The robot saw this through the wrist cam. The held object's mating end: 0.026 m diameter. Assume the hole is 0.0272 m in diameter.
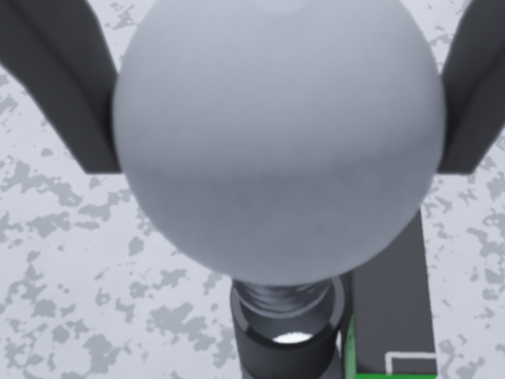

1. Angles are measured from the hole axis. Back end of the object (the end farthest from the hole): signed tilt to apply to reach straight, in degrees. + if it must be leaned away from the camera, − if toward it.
2°

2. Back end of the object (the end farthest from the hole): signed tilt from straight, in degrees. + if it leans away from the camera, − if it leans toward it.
-2°

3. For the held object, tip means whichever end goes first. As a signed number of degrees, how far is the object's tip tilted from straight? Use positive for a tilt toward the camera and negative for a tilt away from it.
-2°

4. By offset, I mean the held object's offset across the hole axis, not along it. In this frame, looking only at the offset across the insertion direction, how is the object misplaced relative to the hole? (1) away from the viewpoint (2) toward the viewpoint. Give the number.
2

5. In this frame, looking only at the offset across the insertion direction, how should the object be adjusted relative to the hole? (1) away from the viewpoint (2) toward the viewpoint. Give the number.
1

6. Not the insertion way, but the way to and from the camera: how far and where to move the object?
2 mm farther from the camera

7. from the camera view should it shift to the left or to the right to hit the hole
to the right

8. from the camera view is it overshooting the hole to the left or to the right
to the left

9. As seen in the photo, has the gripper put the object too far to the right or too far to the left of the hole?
It has put it too far to the left.
